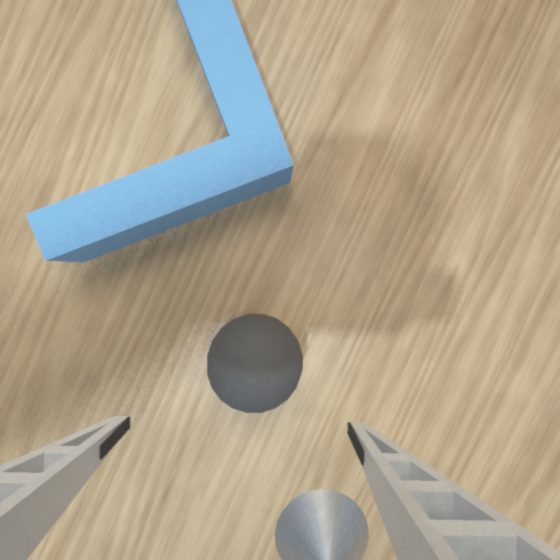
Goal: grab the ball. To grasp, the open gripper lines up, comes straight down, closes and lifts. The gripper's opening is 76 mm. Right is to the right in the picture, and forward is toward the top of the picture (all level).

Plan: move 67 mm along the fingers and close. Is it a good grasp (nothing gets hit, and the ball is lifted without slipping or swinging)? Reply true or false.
true
